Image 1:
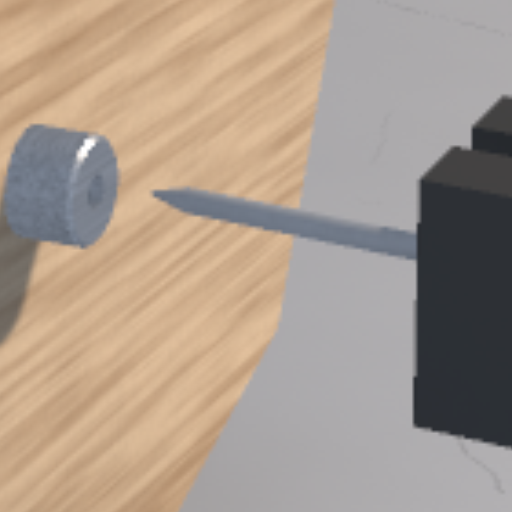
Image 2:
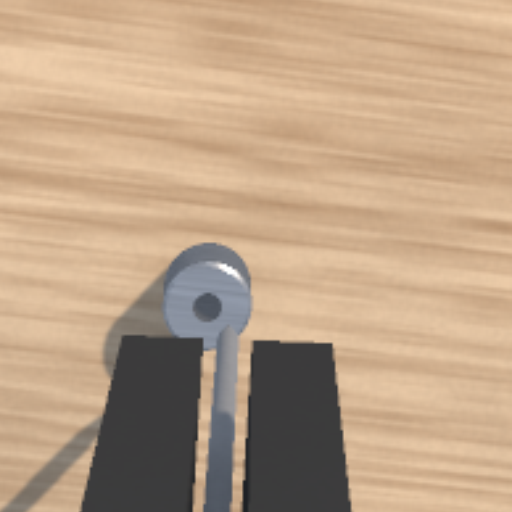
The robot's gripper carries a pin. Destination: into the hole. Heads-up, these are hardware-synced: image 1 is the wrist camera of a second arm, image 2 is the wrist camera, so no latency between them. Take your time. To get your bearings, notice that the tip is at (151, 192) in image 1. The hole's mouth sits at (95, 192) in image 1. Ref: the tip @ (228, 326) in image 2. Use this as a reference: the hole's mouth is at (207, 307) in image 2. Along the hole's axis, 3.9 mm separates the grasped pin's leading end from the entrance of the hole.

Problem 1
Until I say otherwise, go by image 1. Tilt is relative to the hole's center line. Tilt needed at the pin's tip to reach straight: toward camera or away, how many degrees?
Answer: Toward, 2°
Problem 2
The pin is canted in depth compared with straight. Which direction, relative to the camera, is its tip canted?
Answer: Away from the camera
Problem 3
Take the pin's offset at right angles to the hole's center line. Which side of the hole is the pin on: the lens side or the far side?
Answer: the far side
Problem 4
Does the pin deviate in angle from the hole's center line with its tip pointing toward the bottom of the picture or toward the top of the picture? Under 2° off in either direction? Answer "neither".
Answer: neither
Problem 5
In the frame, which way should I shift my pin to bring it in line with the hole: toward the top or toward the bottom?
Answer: bottom
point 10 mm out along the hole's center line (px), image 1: (209, 212)
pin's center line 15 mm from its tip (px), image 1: (320, 227)
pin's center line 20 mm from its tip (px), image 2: (222, 422)
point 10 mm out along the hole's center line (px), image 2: (207, 348)
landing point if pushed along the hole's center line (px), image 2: (228, 310)
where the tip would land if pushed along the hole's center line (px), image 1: (107, 185)
